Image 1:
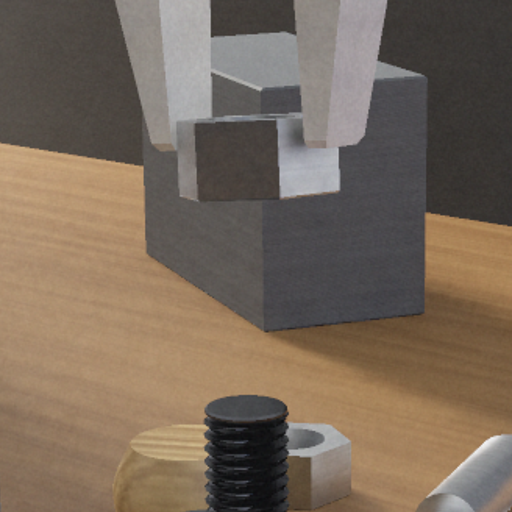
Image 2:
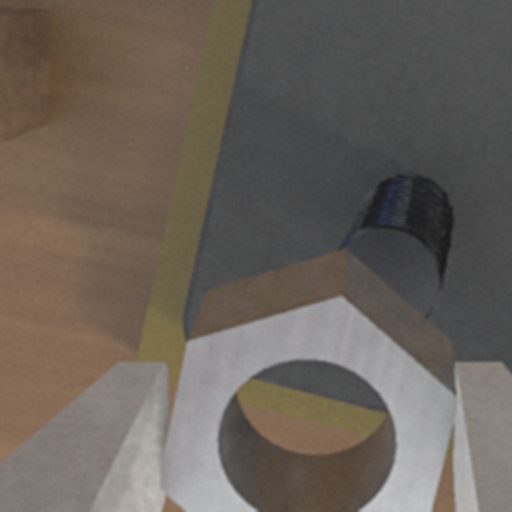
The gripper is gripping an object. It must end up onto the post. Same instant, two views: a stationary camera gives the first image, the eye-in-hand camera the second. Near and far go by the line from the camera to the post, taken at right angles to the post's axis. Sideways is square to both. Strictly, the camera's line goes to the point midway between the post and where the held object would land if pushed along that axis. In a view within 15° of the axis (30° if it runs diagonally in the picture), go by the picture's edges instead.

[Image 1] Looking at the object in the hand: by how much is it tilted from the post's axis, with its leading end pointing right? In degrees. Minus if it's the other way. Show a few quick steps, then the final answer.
Leading end at (258, 194)
10 mm back along its center line: (255, 119)
If it were straight, that would be at (257, 120)
The difference has a component of 2.3 px left
At about 7.57 px/mm, that's 2.3 / 7.57 = 0.3 mm
Its rear end leans asin(0.3 / 10) = 2° that way, so its leading end points right
=> 2
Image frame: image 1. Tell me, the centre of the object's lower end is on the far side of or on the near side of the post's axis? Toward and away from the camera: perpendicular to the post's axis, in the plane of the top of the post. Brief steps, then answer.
Image 1: leading end at (258, 194), post at (245, 406)
Image 2: leading end at (315, 380), post at (385, 280)
Let g be the gap along the axis, d the offset away from image 1's camera, and s the offset to the right in image 1
s ≈ 2.1 mm
In image 1 it looks 28.1 mm out along the axis: 0.96 g + 0.29 d = 28.1
In image 2 it looks -2.5 mm across the axis (right is positive): 0.79 d - 0.61 s = -2.5
Solving: g = 29.7 mm, d = -1.5 mm
=> near side
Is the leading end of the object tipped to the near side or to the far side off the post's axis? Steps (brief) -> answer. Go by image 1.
Leading end at (258, 194)
10 mm back along its center line: (255, 119)
If it were straight, that would be at (257, 120)
The difference has a component of 1.6 px to the far side
At about 1.27 px/mm, that's 1.6 / 1.27 = 1.3 mm
Its rear end leans asin(1.3 / 10) = 7° that way, so its leading end points to the near side
=> near side
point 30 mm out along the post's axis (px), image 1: (242, 192)
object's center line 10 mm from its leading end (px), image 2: (307, 442)
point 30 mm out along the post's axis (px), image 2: (348, 382)
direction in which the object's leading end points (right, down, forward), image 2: [0.00, -0.18, 0.98]
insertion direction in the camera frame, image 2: [0.10, -0.08, 0.99]
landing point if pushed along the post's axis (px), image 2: (360, 279)
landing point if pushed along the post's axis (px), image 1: (261, 409)
